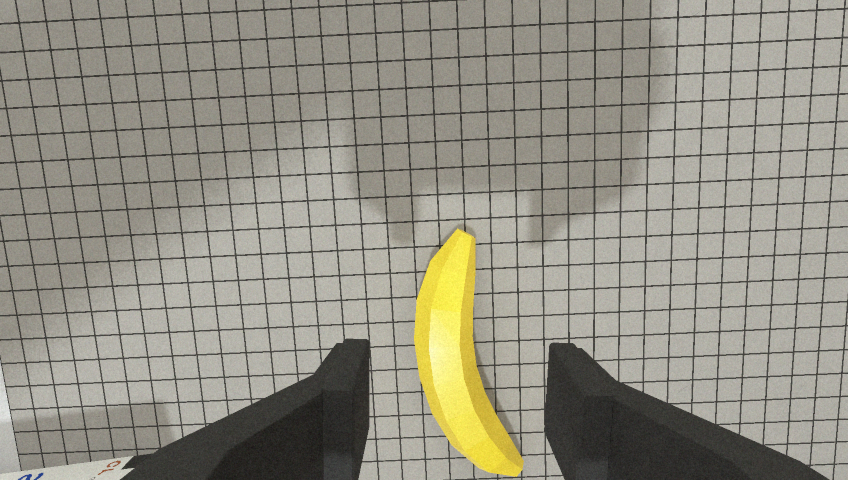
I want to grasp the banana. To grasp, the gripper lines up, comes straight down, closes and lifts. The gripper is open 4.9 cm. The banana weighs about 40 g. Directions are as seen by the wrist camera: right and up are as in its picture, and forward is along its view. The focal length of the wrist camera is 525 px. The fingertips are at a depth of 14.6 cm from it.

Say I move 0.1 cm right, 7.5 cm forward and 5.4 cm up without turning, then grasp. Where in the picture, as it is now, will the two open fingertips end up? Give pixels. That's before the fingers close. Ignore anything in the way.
(391, 206) and (507, 208)

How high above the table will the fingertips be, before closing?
1.6 cm

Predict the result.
The fingers miss it, and close on air.

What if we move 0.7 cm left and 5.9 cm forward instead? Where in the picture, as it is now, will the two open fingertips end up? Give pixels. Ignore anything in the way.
(368, 343) and (494, 345)

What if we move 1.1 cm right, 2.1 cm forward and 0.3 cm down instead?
(411, 377) and (566, 380)

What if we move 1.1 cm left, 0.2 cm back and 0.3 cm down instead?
(327, 397) and (506, 401)
